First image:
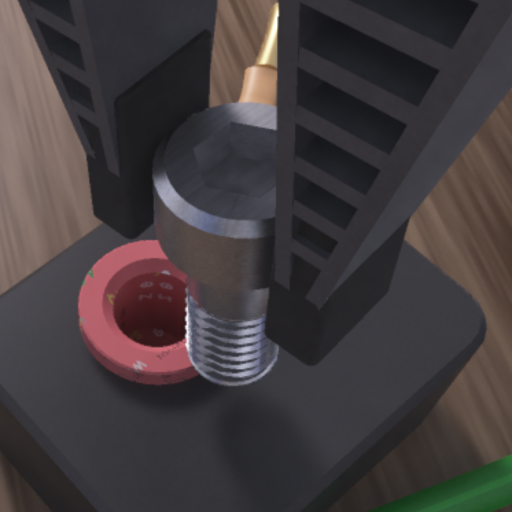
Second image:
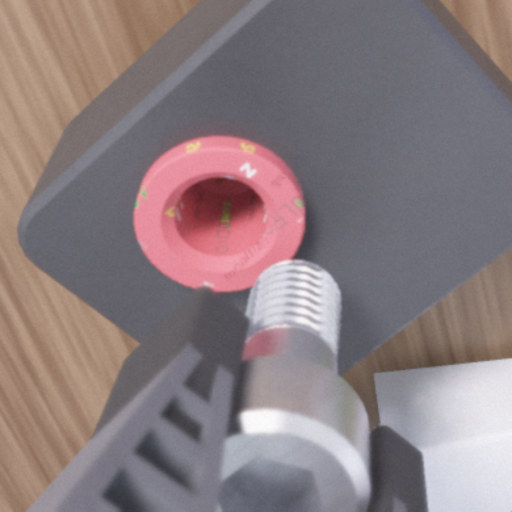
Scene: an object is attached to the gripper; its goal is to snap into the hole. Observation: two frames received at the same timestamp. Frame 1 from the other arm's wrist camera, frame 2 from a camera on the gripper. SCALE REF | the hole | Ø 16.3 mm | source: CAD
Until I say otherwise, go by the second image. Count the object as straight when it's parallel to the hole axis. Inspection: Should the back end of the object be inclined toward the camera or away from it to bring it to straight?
The back end should be inclined 5° away from the camera.

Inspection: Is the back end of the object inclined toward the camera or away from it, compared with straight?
The back end is inclined 5° toward the camera.

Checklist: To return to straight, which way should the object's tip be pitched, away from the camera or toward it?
The tip should be pitched 5° toward the camera.

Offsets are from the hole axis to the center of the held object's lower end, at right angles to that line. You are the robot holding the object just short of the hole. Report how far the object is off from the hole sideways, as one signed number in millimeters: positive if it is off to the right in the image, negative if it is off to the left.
+13.5 mm

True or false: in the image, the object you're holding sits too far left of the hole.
False

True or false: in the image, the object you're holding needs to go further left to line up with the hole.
True

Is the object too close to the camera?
No.

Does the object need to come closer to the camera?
Yes.

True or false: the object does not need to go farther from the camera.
True

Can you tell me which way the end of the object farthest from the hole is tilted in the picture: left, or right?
Left

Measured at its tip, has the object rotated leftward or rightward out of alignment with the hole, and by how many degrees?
Rightward, 5°

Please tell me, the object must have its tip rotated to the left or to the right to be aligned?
To the left.
